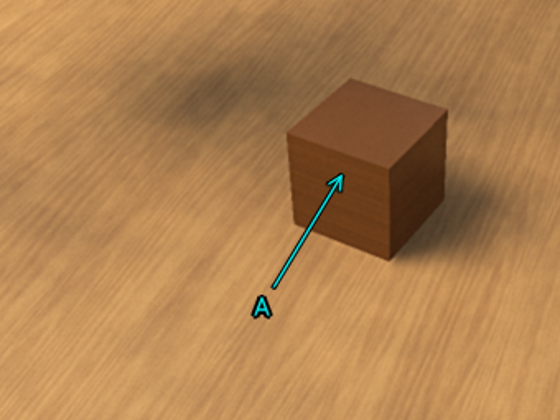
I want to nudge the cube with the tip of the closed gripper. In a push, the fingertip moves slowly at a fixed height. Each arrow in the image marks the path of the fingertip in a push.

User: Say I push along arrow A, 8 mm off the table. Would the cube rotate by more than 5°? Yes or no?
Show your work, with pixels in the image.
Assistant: The push goes from [273, 286] to [341, 176].
In the image, it goes mostly up.
The center of mass is at [369, 168]. Projected to the push's height, it's at [369, 196].
The push's line passes left of the center of mass.
Pushing up, left of the center of mass, turns it clockwise.
Answer: Yes
